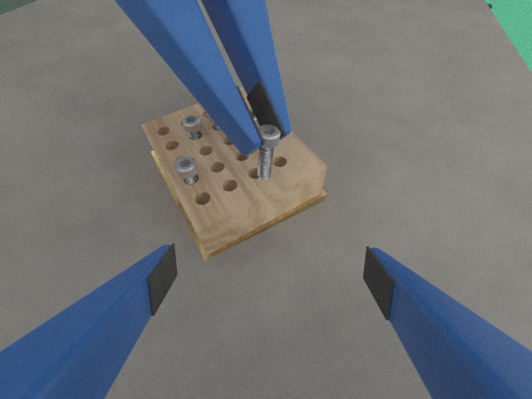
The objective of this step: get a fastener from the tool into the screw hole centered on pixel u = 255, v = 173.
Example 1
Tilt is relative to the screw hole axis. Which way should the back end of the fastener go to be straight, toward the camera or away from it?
Toward the camera, by 5°.
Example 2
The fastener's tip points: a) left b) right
a
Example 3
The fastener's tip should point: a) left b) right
b
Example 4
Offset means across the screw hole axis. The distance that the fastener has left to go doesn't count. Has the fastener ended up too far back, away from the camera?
No
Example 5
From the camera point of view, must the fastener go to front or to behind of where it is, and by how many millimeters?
To behind, 5.5 mm
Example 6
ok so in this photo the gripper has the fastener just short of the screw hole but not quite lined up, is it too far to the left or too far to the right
too far to the right
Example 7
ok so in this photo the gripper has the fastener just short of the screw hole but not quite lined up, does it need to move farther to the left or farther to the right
farther to the left
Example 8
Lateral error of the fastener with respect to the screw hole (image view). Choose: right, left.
Right
